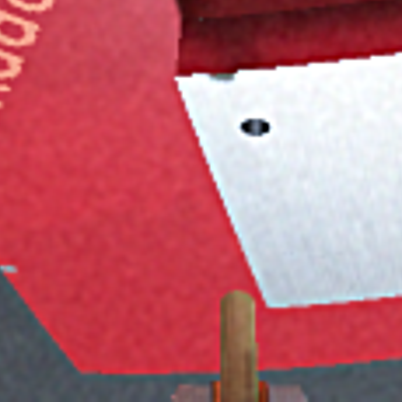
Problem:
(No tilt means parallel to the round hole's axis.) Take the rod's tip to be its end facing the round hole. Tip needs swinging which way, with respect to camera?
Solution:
Toward the camera.
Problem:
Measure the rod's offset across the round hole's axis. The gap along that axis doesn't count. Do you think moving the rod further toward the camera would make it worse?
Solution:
No
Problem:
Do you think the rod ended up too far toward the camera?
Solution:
No
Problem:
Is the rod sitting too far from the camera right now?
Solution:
Yes
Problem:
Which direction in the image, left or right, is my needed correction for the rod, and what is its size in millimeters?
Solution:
Right, 2.3 mm
